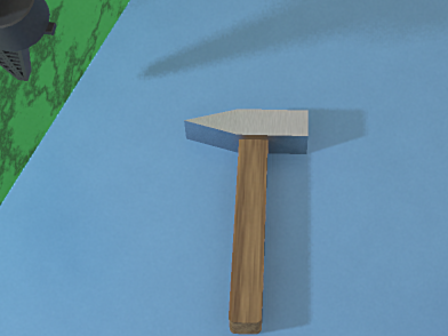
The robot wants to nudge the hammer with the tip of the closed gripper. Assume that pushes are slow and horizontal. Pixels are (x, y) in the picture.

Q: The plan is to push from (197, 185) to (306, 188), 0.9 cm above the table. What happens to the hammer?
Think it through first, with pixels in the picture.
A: In the picture, it goes mostly right.
The center of mass is at (257, 139).
The push's line passes below the center of mass.
Pushing right, below the center of mass, turns it counterclockwise.
Answer: It slides, and turns counterclockwise by about 50° (seen from above).
